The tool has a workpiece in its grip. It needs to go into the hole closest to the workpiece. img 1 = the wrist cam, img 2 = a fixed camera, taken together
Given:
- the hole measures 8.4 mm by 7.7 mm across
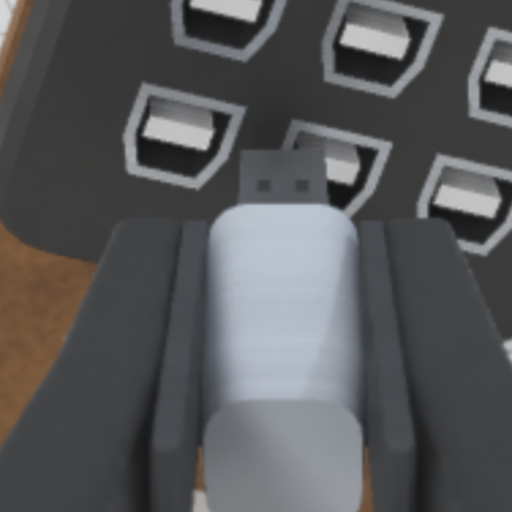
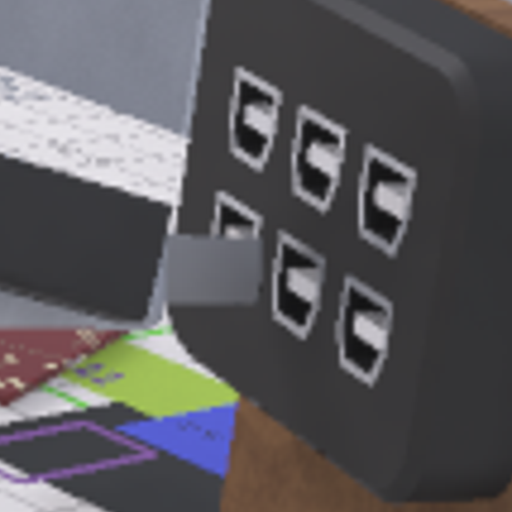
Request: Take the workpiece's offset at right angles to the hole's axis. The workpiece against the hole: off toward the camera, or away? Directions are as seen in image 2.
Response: away
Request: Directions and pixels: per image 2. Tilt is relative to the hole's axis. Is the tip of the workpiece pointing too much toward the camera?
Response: Yes
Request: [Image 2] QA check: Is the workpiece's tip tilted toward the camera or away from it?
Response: The tip is tilted 6.1° toward the camera.
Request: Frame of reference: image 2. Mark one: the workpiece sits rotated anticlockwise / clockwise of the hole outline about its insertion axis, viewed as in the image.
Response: anticlockwise
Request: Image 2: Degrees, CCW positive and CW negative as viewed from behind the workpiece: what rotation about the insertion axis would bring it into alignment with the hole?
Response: -18.9°
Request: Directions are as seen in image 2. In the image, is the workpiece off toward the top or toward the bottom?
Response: Top
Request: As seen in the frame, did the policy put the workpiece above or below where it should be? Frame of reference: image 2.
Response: Above
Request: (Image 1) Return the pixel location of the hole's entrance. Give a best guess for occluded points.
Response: [326, 173]
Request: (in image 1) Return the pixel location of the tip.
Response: [283, 182]
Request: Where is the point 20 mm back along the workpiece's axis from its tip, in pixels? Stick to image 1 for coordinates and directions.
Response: [283, 328]
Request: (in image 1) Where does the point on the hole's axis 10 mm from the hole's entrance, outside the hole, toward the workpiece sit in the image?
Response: [340, 240]
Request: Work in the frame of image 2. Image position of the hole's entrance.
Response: [296, 286]
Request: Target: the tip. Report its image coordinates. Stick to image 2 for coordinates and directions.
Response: [249, 271]
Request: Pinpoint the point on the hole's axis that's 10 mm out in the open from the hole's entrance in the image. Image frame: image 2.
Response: [215, 287]
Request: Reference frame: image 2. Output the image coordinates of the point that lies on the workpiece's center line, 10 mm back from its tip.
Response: [164, 269]
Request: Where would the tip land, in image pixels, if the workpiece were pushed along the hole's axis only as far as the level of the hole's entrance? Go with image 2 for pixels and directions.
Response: [275, 271]
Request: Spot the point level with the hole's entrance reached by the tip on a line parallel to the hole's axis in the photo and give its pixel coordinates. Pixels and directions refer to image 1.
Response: [279, 160]
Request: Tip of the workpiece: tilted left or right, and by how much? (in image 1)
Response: Right by 5.8°
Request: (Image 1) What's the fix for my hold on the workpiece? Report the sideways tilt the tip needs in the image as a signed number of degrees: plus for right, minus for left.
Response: -5.8°
